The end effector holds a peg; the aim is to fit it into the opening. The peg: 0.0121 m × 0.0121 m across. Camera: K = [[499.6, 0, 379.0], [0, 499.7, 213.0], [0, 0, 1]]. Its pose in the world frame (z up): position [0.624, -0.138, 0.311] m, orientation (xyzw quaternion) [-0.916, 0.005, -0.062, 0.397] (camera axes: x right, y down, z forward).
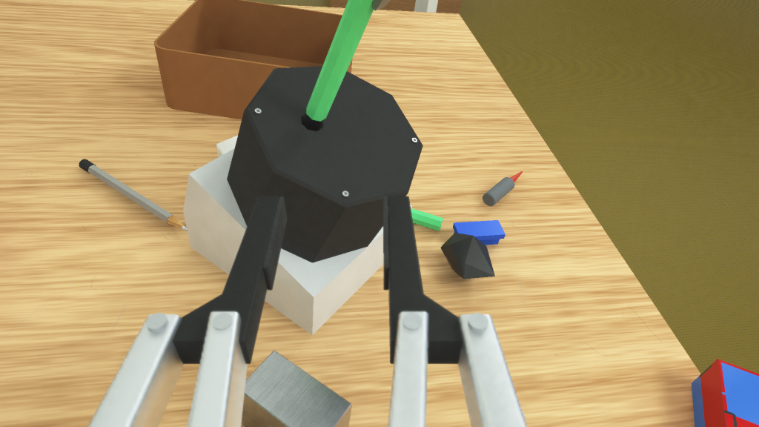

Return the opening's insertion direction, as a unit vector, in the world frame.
[-0.26, 0.21, -0.94]

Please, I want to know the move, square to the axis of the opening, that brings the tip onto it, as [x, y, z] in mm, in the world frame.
[-0.2, 0.3, 0.1]

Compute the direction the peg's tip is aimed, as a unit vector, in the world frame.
[-0.26, 0.21, -0.94]

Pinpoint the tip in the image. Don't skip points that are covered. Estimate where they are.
(316, 113)

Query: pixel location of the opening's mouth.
(312, 121)

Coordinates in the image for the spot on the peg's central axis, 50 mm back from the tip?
(342, 49)

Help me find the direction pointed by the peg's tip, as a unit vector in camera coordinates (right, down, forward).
[-0.38, 0.53, 0.76]

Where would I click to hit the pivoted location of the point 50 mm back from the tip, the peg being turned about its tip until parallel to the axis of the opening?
(342, 49)

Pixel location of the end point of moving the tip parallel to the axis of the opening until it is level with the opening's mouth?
(312, 122)
